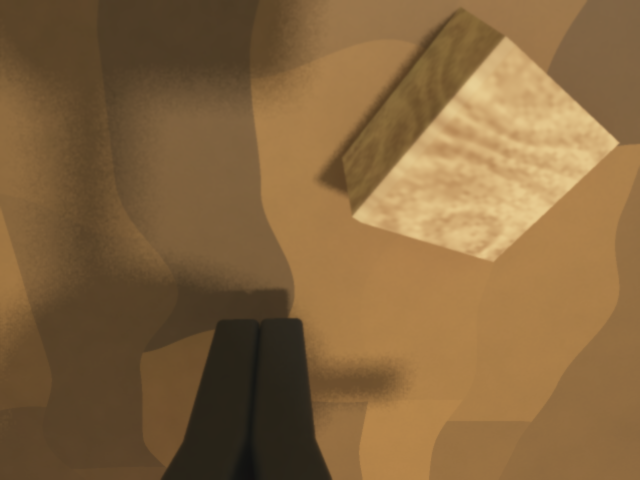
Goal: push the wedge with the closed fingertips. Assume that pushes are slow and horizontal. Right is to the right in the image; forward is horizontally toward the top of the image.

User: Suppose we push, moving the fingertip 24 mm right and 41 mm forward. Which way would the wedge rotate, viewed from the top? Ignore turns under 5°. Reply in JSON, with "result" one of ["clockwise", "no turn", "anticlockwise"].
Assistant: {"result": "clockwise"}

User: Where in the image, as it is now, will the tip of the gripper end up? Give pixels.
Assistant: (383, 191)

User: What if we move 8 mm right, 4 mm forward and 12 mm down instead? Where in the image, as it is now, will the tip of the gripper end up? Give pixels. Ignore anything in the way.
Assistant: (299, 306)

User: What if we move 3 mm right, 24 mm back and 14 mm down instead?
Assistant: (280, 383)

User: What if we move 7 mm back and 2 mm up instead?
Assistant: (263, 386)
